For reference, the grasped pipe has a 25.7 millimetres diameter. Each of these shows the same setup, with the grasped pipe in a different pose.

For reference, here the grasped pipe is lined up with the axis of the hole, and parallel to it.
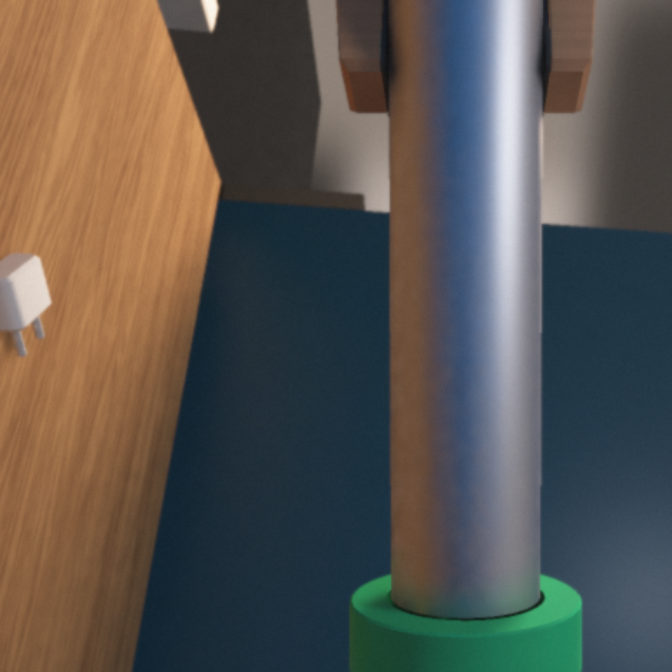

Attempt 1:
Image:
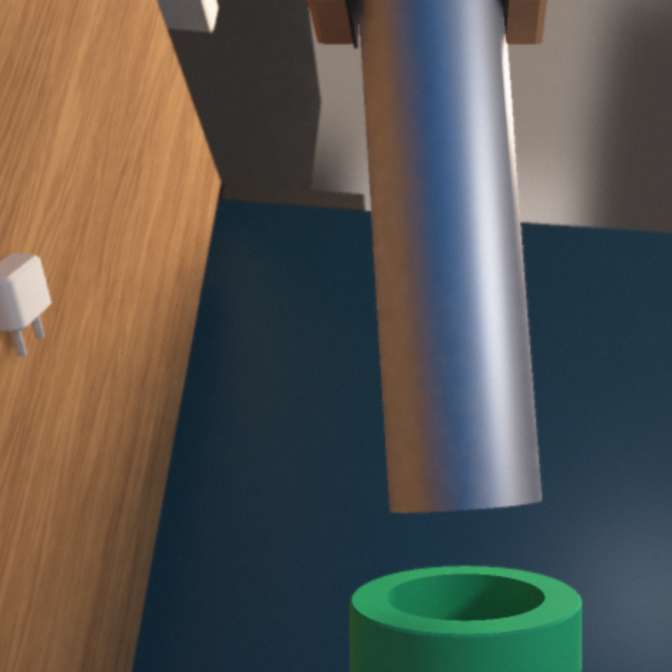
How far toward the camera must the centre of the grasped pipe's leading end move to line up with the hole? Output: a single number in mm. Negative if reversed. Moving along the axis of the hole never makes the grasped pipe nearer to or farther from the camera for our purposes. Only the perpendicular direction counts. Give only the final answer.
-2.3

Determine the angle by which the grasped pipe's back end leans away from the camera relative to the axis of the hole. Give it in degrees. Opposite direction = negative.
7

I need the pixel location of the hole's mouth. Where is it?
(465, 594)

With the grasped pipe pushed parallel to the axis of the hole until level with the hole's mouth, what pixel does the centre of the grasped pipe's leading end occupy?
(466, 598)

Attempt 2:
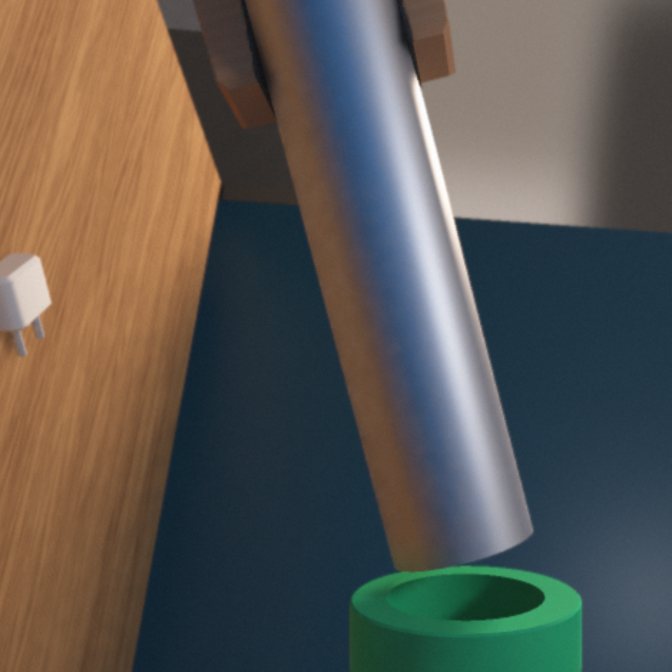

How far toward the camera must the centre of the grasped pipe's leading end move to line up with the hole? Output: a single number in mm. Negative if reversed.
5.2

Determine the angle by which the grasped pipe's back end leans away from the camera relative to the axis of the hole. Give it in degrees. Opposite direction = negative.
1

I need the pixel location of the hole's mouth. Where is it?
(465, 594)

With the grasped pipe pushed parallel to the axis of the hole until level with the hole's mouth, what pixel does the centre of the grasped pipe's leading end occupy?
(463, 586)
